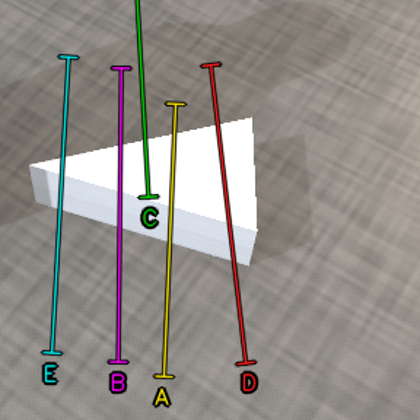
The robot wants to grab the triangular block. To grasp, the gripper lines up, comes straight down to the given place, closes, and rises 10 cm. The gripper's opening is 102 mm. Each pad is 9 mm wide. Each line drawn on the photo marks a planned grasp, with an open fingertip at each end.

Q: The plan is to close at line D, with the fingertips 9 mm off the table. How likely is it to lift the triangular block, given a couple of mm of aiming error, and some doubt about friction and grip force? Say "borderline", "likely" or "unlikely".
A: likely
